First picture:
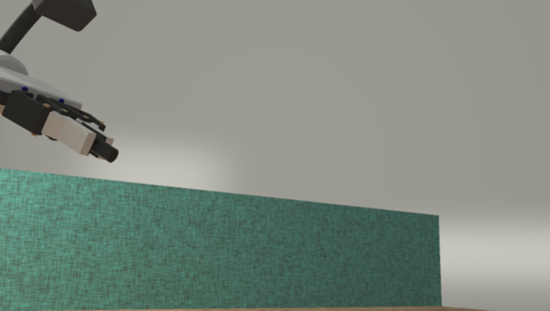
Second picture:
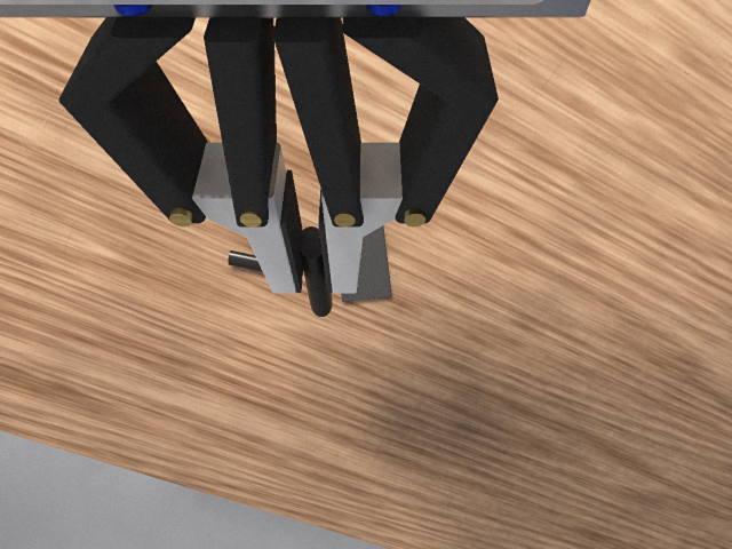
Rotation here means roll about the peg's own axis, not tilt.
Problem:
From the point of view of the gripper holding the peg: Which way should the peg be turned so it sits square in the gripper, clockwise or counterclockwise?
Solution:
Clockwise
